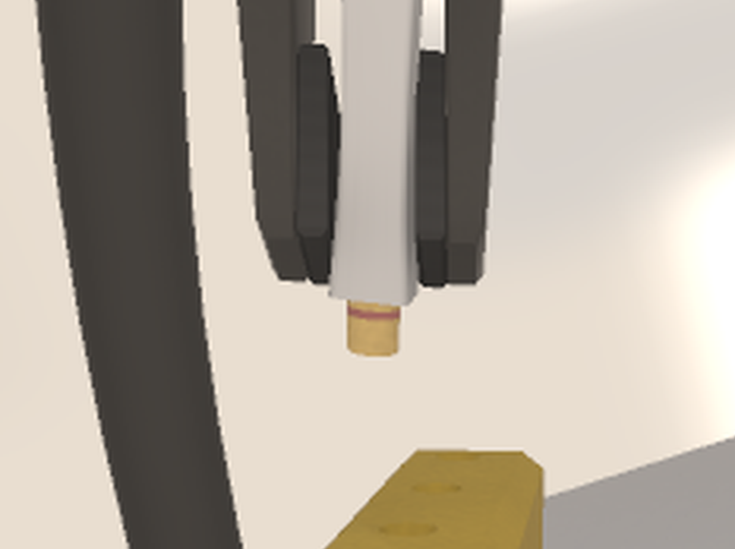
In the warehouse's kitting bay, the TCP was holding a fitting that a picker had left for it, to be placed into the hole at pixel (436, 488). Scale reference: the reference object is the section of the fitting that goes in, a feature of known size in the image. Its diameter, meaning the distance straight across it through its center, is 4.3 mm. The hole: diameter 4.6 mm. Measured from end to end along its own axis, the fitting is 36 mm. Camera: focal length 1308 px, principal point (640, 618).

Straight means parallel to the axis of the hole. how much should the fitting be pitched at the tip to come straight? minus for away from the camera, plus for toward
+9°
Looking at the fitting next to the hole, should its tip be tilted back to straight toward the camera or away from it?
Its tip should be tilted back toward the camera.
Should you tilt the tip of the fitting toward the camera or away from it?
toward
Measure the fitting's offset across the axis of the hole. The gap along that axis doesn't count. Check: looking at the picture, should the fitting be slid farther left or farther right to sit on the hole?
Farther right
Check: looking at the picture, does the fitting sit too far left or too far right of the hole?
Too far left
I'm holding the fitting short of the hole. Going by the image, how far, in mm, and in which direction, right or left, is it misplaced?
5.2 mm, left
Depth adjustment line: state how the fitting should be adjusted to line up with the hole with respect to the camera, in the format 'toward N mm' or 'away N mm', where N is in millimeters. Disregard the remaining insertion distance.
away 3.3 mm
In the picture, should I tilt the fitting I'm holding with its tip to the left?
No
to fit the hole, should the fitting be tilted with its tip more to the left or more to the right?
right
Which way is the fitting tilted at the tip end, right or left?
Left
